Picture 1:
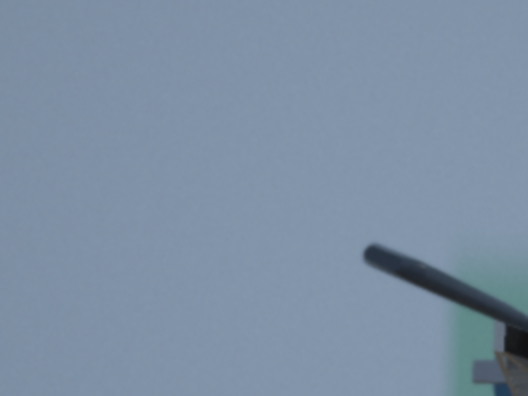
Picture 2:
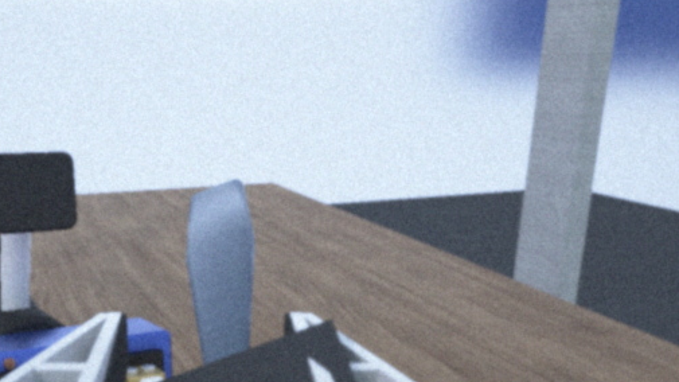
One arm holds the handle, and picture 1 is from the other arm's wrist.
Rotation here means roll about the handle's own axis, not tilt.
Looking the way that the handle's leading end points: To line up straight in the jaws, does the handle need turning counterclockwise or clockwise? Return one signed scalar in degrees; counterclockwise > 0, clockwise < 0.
-22
